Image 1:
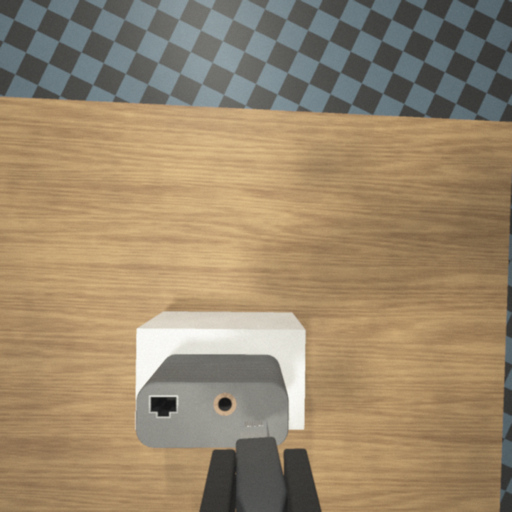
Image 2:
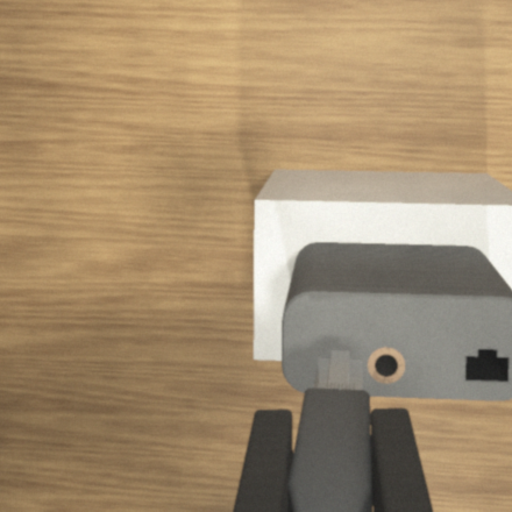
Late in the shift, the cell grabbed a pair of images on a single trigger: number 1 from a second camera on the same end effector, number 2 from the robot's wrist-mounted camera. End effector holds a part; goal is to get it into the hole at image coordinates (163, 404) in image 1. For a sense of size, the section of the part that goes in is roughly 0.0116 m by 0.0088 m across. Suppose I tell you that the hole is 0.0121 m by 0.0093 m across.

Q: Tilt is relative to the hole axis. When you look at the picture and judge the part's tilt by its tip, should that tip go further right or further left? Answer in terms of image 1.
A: The tip should go further right.
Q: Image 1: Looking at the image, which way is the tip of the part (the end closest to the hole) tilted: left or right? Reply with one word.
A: left
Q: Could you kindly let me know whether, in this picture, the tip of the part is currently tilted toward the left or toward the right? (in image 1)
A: The tip is tilted toward the left.
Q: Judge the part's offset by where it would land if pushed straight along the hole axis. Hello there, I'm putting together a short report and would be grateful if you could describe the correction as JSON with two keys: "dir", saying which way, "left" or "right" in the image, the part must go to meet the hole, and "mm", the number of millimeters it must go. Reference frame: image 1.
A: {"dir": "left", "mm": 41}
